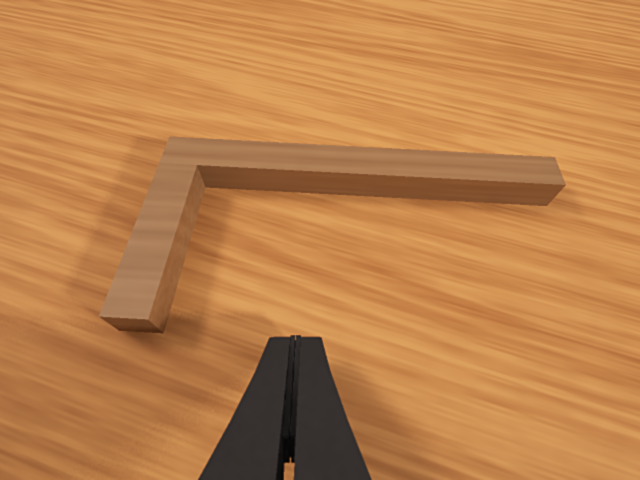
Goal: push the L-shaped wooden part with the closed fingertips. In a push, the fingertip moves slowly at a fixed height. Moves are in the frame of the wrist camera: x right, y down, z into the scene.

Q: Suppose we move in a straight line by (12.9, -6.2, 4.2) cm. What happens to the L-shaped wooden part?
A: It slides along with almost no turn.

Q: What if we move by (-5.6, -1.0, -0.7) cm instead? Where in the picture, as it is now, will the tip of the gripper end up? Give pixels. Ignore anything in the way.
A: (106, 317)

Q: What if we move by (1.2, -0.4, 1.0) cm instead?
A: (332, 324)

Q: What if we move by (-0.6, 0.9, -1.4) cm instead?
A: (272, 392)
